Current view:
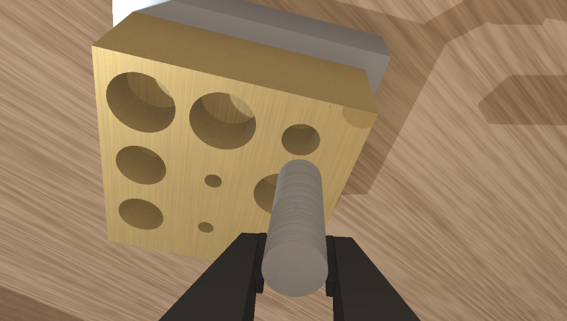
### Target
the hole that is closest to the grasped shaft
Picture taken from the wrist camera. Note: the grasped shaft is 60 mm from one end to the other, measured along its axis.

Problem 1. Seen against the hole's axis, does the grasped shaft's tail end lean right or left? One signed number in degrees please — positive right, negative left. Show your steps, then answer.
Tip at [299, 179]
50 mm back along its center line: [295, 249]
If it were straight, that would be at [296, 281]
The difference has a component of 1.9 px left
At about 3.22 px/mm, that's 1.9 / 3.22 = 0.6 mm
Its tail end leans asin(0.6 / 50) = 1° that way, so its tip points right
Final answer: -1
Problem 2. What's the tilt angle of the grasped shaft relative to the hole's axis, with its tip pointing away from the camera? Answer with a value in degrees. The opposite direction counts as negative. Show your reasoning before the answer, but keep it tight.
Tip at [299, 179]
50 mm back along its center line: [295, 249]
If it were straight, that would be at [296, 281]
The difference has a component of 27.3 px toward the camera
At about 1.98 px/mm, that's 27.3 / 1.98 = 13.8 mm
Its tail end leans asin(13.8 / 50) = 16° that way, so its tip points away from the camera
Final answer: 16
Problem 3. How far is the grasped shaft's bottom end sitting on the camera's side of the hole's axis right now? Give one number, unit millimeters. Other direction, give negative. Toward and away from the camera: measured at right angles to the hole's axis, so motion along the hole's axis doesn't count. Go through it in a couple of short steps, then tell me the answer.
Tip at [299, 179], hole at [300, 140]
Gap along the axis ≈ 44.7 mm
Pushed straight in, it lands at [301, 123]
Its miss has a component of 17.2 px toward the camera
Scale that way ≈ 1.58 px/mm
Offset = 17.2 / 1.58 = 10.9 mm
Final answer: 10.9
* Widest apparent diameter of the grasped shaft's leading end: 43 px
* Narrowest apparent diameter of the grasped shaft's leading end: 39 px
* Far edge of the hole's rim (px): [300, 155]
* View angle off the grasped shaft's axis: 25 deg
